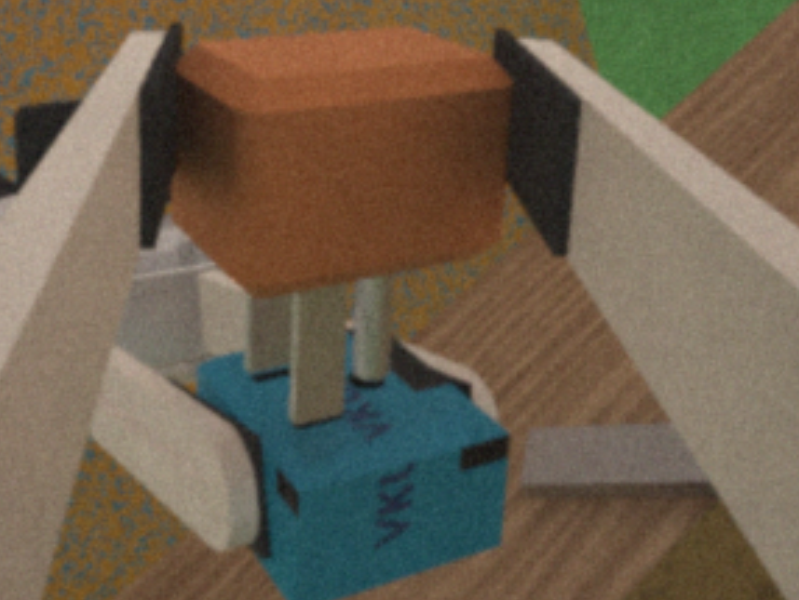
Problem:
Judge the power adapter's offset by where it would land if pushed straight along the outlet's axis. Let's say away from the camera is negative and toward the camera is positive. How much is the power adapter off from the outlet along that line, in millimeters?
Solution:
+12.5 mm

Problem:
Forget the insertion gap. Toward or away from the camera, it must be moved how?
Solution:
Away from the camera
